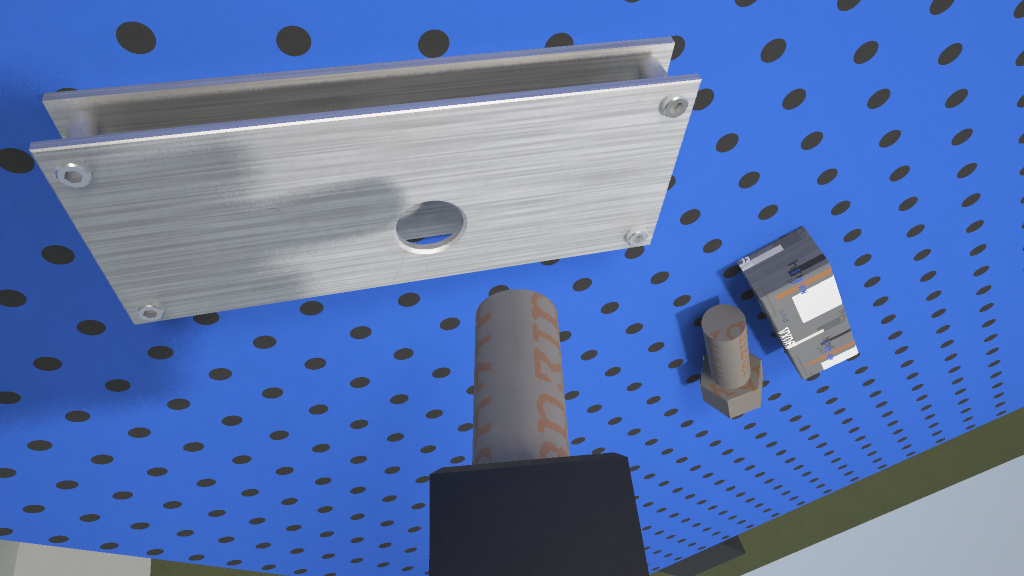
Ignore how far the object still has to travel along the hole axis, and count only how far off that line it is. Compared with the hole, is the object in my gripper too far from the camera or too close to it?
It's too close to the camera.
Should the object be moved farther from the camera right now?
Yes
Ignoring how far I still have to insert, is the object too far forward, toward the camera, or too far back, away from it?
It's too far forward.
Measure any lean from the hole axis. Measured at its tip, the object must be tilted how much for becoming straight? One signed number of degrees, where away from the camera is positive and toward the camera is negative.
-6°
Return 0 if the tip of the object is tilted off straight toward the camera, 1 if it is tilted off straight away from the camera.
1
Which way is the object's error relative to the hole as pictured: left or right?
Right
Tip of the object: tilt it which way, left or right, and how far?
13° to the left
